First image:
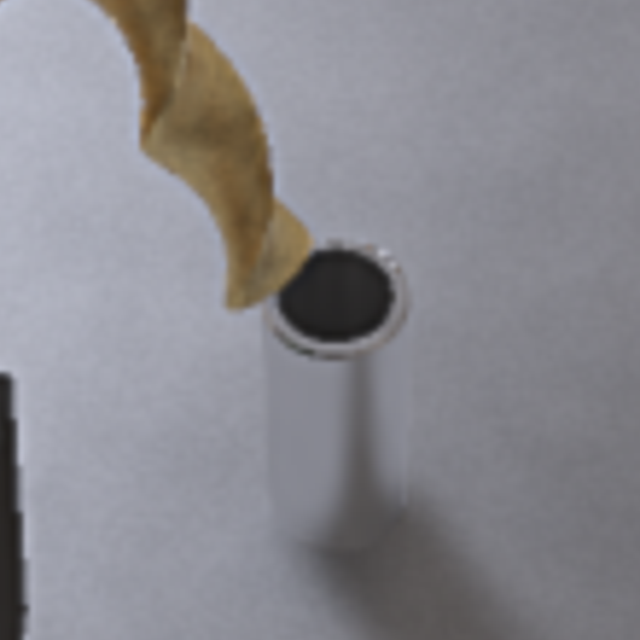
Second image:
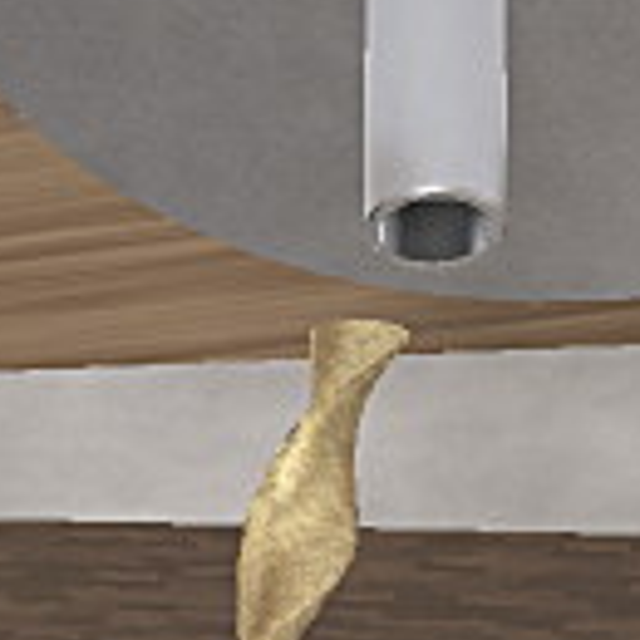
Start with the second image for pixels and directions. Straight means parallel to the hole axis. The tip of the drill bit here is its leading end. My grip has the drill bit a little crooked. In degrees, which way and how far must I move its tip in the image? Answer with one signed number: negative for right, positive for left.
14°

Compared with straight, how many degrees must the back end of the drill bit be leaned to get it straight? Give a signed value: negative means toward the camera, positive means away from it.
+2°

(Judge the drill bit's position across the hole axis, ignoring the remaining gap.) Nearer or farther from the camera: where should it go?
nearer

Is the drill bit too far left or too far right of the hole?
left

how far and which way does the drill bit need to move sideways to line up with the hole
6.4 mm right
